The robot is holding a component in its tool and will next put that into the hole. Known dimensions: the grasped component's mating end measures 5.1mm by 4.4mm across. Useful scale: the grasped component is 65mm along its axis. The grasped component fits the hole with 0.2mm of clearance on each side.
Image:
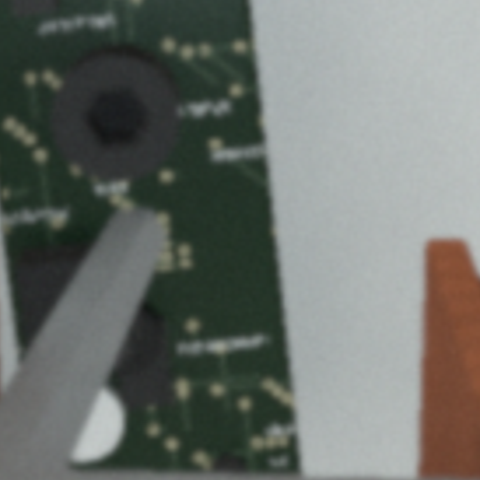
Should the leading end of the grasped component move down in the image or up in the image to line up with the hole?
Up
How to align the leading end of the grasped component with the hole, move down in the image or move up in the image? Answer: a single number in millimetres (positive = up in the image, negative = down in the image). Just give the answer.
+5
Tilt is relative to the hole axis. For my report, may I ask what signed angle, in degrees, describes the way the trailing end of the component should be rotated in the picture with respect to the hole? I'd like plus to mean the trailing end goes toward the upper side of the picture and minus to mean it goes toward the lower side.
-4.1°
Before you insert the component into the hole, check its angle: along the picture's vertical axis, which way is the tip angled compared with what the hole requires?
Down
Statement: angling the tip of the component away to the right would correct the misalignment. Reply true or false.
false
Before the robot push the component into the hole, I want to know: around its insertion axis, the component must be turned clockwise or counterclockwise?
Counterclockwise
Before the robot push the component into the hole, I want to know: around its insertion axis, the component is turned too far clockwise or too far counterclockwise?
Too far clockwise
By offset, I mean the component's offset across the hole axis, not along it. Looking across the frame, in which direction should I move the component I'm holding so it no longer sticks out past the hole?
To the left.
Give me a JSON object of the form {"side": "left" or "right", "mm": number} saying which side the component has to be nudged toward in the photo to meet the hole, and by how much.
{"side": "left", "mm": 3}
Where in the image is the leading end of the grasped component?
[135, 236]
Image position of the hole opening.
[115, 119]
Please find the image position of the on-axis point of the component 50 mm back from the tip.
[28, 437]
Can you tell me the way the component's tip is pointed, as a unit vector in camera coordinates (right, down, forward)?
[0.06, -0.07, 1.00]
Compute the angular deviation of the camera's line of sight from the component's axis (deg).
12.7°
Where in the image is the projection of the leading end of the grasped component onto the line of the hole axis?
[100, 177]
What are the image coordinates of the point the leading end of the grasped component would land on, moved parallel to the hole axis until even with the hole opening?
[145, 169]
